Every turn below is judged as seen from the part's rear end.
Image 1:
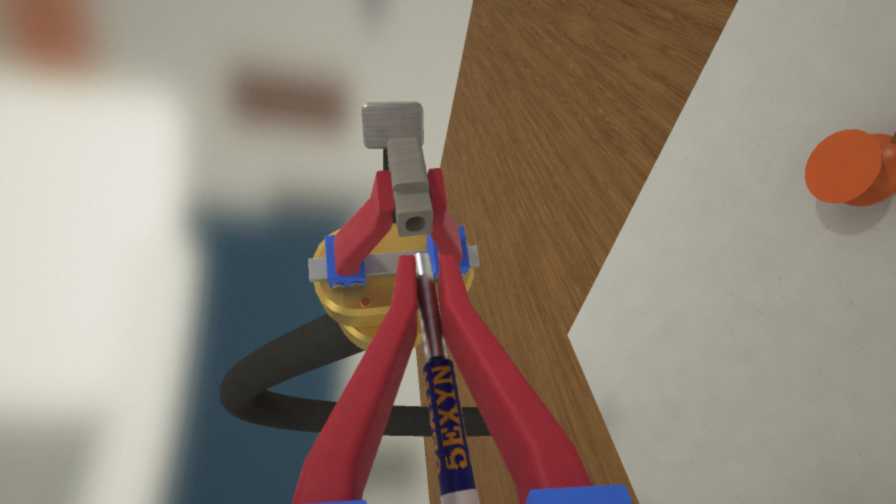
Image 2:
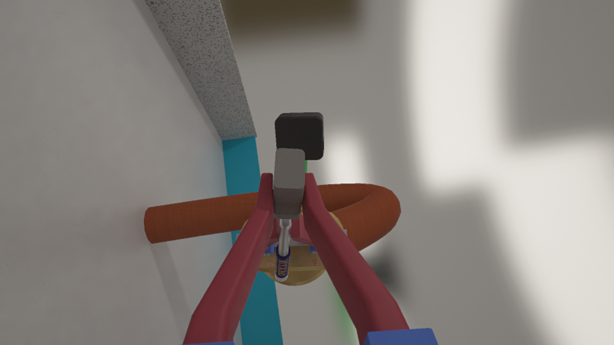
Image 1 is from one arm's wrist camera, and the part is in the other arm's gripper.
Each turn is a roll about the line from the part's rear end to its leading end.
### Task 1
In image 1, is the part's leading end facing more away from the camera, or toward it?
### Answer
toward
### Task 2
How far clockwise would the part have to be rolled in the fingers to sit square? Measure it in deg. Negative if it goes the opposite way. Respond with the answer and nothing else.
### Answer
-4
